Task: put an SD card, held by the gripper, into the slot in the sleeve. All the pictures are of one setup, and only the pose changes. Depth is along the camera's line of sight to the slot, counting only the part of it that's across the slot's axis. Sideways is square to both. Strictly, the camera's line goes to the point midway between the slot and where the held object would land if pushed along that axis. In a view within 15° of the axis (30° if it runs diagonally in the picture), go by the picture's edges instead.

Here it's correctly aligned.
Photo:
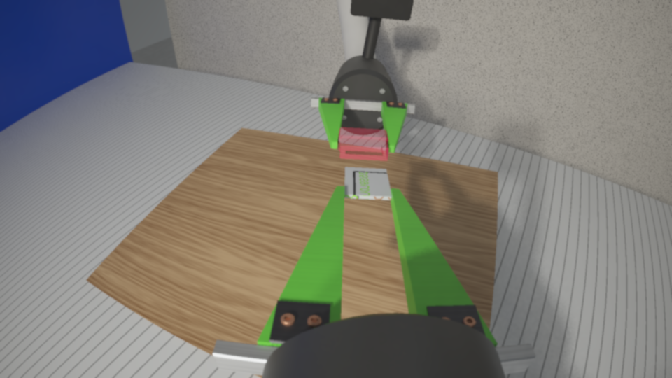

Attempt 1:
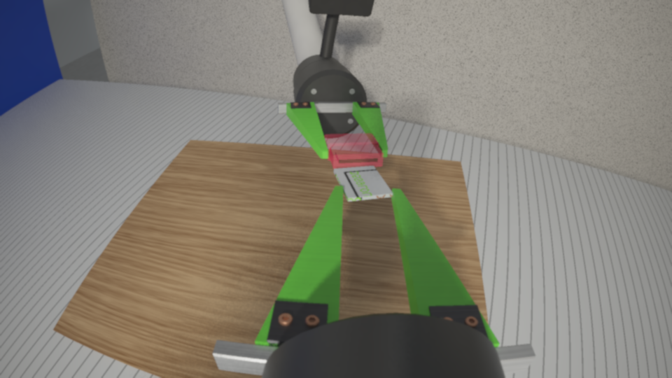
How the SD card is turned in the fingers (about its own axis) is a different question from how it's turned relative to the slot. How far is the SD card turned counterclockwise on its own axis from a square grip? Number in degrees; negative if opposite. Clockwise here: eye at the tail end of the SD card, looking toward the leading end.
0

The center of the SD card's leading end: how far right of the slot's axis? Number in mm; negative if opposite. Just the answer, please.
-4.7

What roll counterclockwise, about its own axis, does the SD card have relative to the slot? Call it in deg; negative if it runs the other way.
1

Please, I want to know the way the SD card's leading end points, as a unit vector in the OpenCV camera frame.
[-0.25, -0.50, 0.83]

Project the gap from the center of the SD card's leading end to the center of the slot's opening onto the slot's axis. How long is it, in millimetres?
9.8 mm

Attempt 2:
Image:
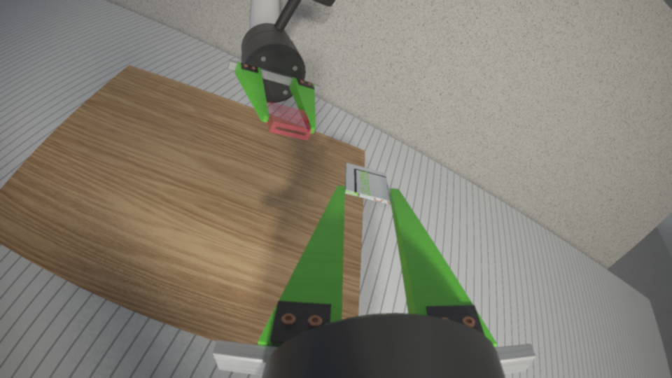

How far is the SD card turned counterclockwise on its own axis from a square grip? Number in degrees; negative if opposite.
-13

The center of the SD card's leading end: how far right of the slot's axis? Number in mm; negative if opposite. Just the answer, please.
33.2

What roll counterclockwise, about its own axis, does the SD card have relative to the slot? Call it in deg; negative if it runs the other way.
8

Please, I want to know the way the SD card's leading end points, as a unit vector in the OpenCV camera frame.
[0.02, -0.49, 0.87]

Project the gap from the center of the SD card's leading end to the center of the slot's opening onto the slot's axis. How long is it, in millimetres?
72.2 mm

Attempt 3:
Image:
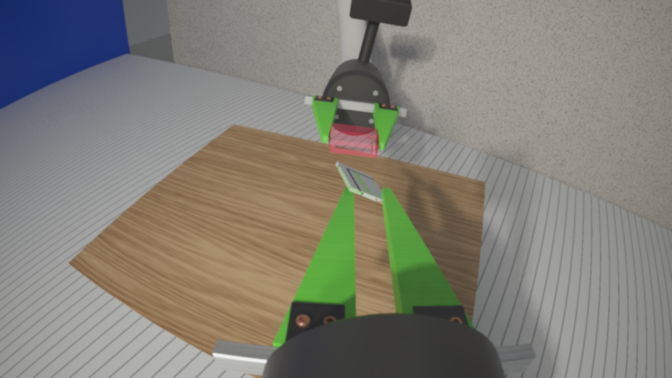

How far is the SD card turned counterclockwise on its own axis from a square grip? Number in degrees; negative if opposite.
-27

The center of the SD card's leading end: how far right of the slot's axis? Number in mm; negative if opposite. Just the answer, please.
-0.7

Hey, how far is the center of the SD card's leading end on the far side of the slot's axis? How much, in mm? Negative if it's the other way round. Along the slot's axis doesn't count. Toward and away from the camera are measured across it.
2.3

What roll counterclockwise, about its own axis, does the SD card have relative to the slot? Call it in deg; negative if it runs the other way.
-23

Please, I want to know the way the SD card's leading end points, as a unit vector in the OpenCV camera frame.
[-0.24, -0.47, 0.85]

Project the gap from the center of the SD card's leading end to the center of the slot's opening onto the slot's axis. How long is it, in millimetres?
28.8 mm
